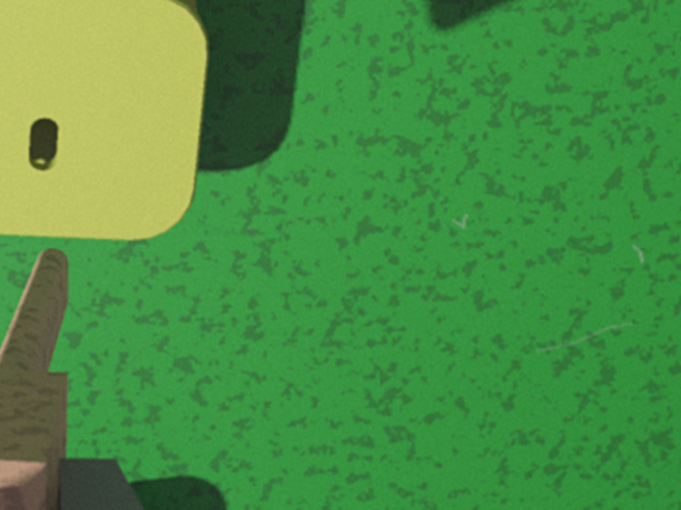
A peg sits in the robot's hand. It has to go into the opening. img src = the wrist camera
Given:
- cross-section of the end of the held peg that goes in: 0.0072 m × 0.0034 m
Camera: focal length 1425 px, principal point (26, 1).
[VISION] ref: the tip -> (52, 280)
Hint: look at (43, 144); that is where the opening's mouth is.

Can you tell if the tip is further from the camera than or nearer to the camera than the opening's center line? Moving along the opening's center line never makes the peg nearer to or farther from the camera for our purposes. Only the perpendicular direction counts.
nearer

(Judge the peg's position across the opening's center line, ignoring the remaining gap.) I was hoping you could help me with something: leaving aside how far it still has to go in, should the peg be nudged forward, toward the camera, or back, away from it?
back

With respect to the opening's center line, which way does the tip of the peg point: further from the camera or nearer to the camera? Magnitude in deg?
15.4° further

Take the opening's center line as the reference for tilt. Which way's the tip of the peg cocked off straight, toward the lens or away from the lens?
Away

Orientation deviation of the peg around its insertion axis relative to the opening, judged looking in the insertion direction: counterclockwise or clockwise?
counterclockwise

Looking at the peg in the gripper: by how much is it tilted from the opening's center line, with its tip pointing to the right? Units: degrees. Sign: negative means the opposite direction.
5.8

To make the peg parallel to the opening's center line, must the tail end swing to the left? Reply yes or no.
no

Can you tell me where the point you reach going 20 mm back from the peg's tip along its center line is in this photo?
(33, 338)

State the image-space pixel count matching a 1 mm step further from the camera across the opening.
6.8

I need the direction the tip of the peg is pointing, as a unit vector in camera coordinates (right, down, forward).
[0.11, -0.07, 0.99]

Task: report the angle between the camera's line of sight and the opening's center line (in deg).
25.2

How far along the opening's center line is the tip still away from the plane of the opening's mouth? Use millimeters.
39.5 mm

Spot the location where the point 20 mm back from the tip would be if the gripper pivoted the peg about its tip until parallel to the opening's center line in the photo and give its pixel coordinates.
(56, 391)

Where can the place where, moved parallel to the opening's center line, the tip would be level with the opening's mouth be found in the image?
(47, 126)

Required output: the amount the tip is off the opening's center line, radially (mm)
2.7
